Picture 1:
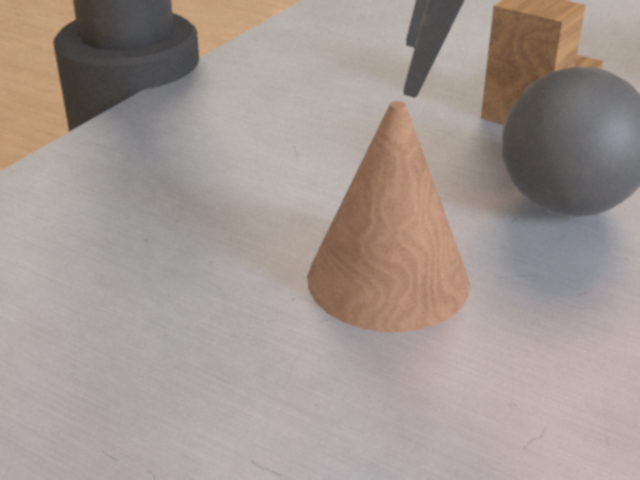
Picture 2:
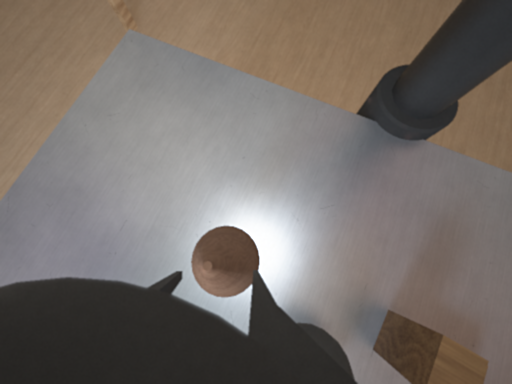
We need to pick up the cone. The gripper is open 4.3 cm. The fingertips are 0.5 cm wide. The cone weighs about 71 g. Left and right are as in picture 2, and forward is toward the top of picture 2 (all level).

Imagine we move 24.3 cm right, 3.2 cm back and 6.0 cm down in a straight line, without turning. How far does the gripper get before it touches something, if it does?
All the way
